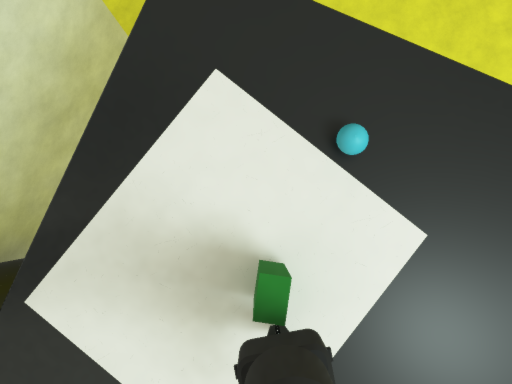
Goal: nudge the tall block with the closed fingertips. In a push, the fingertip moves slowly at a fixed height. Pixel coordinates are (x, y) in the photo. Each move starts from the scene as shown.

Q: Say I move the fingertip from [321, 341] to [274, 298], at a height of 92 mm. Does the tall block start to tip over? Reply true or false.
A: true

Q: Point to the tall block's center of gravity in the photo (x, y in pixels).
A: [270, 288]

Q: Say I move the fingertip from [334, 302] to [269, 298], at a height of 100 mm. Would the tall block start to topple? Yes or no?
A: Yes
